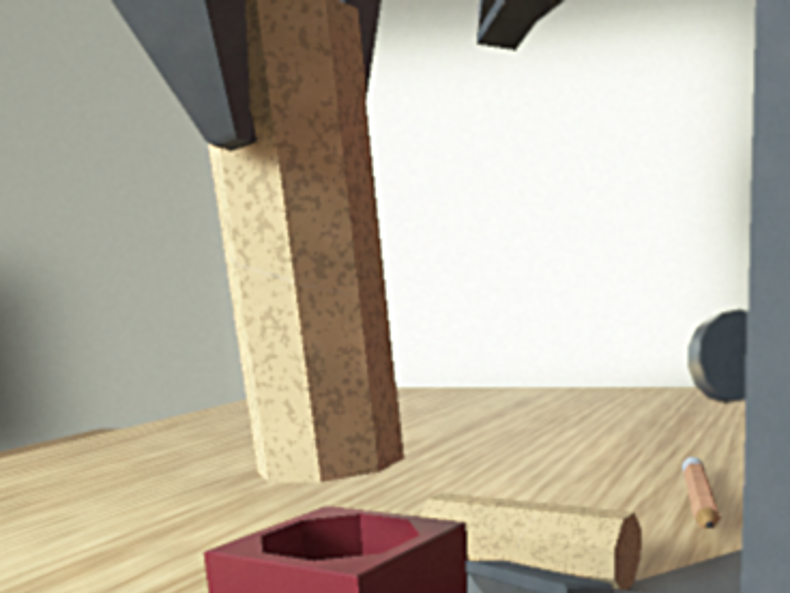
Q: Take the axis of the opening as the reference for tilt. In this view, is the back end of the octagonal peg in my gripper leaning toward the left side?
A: Yes
